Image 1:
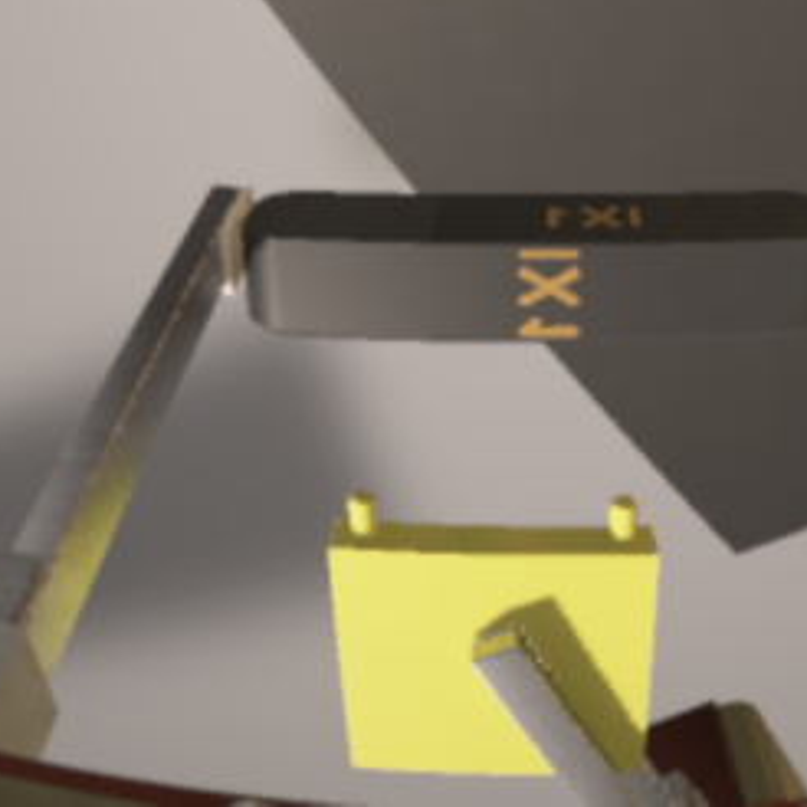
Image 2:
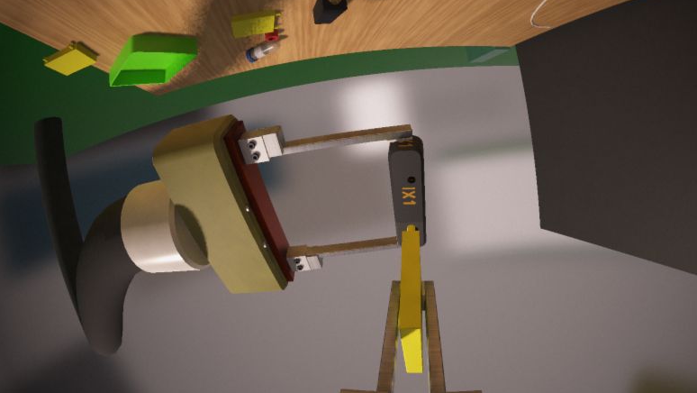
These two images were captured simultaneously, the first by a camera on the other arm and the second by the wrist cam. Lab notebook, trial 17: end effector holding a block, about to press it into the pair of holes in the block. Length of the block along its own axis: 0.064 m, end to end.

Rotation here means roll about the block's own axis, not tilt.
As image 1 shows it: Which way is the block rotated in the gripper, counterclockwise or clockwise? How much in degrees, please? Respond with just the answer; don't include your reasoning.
clockwise, 2.8°
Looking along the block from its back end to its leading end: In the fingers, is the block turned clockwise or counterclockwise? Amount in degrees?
counterclockwise, 2.8°
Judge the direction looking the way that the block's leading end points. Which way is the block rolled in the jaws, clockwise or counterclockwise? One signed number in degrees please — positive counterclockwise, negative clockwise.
2.8
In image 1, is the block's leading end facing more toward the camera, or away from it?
toward
